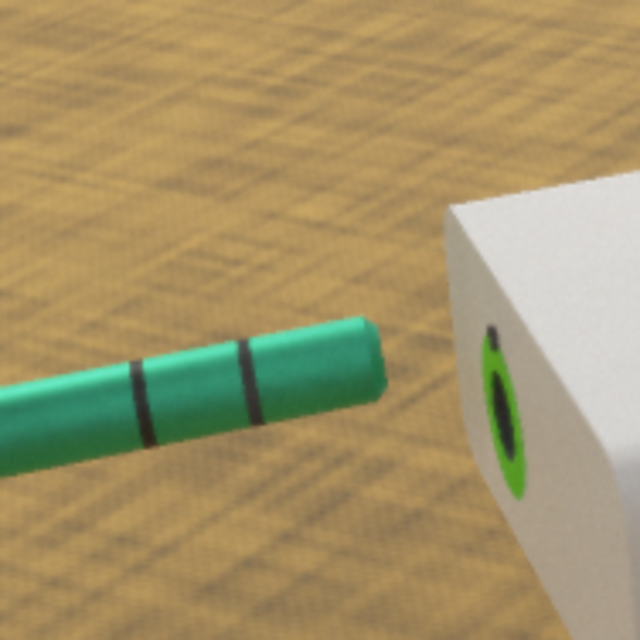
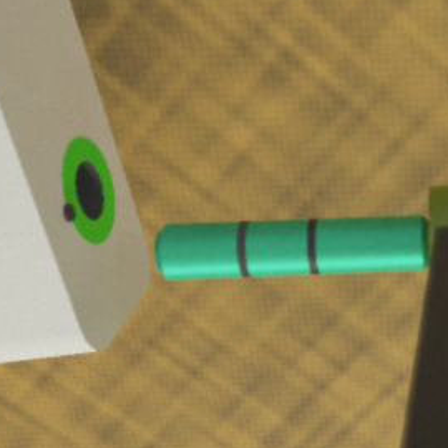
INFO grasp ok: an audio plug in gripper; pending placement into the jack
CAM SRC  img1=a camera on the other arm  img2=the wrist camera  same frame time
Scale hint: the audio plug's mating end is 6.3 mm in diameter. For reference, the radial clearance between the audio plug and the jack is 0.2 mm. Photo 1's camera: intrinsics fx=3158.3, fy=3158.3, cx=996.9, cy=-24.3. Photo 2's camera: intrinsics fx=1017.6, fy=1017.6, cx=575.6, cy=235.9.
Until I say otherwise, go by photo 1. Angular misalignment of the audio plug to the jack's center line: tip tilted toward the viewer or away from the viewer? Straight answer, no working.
toward

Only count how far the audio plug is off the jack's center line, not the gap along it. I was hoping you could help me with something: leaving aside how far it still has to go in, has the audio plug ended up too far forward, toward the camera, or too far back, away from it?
back

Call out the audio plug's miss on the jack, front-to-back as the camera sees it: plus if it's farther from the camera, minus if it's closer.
+5 mm

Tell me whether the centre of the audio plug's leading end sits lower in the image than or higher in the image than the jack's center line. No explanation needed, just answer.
higher
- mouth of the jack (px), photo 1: [503, 416]
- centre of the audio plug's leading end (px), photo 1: [382, 356]
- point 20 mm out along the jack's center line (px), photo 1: [222, 475]
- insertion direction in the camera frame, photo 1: [0.92, -0.16, 0.35]
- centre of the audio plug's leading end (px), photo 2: [160, 252]
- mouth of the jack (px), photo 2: [89, 190]
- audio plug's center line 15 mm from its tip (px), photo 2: [297, 247]
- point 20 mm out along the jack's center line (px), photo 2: [268, 169]
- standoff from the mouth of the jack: 7 mm
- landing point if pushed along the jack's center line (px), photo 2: [98, 259]
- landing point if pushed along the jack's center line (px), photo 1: [476, 337]
